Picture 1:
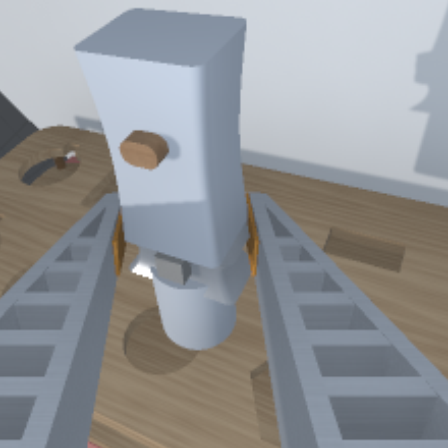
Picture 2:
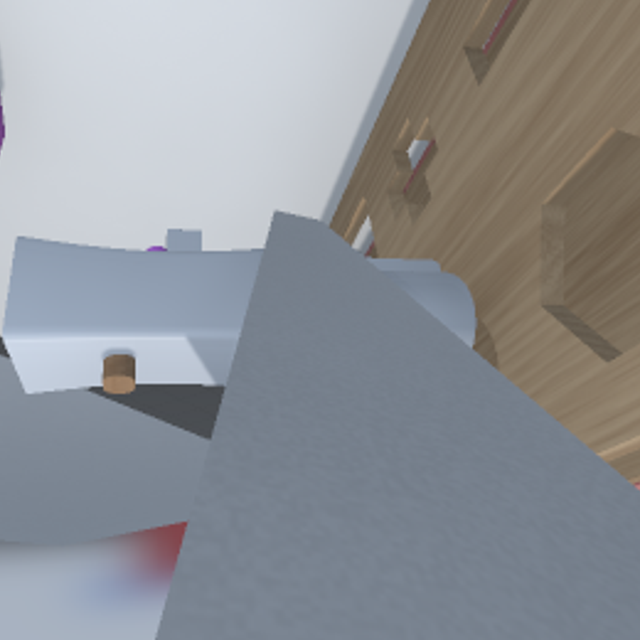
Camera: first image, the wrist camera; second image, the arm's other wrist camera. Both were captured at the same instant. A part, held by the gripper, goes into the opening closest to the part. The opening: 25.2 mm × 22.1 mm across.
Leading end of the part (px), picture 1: [199, 318]
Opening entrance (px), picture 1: [162, 337]
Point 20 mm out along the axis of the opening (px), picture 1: [151, 292]
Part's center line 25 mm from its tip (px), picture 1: [190, 254]
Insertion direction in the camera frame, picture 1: [0.10, 0.73, 0.67]
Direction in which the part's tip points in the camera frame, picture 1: [0.09, 0.73, 0.68]
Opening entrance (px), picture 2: [465, 367]
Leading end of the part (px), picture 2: [448, 323]
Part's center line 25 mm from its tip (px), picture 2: [323, 321]
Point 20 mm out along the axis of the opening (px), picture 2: [373, 368]
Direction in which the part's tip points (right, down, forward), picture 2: [0.97, 0.01, 0.23]
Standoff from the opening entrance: 7.2 mm
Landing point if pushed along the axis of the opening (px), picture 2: [482, 323]
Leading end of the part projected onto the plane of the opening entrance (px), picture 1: [201, 334]

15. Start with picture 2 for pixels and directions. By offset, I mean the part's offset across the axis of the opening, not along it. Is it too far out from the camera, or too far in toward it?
Too far in toward the camera, 6.2 mm.

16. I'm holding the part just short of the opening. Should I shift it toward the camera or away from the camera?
I should shift it away from the camera.
